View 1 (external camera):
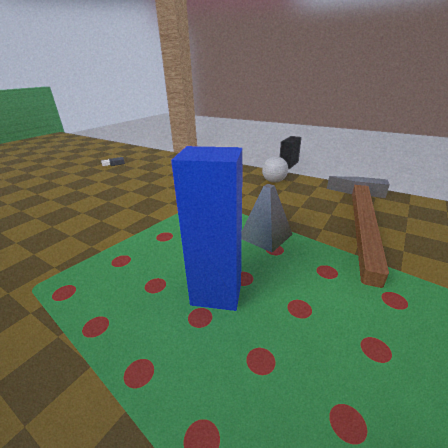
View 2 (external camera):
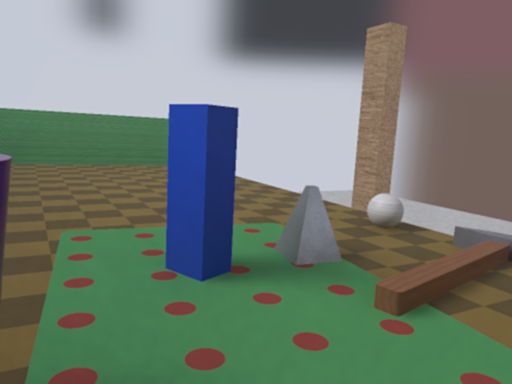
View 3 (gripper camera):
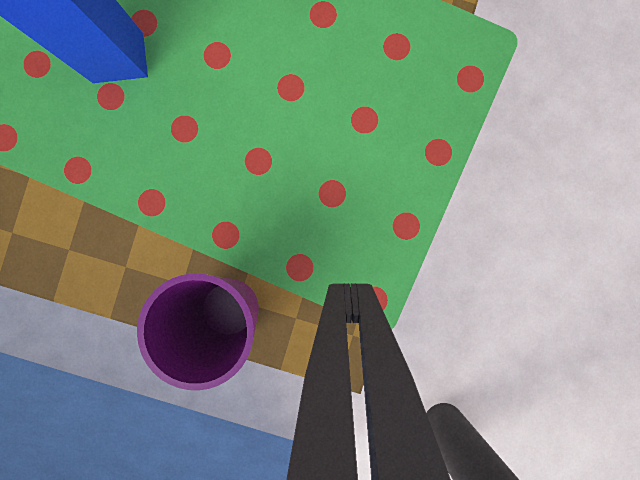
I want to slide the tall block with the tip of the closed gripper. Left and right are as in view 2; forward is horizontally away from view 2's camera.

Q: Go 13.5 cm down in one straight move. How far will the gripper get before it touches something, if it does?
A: All the way
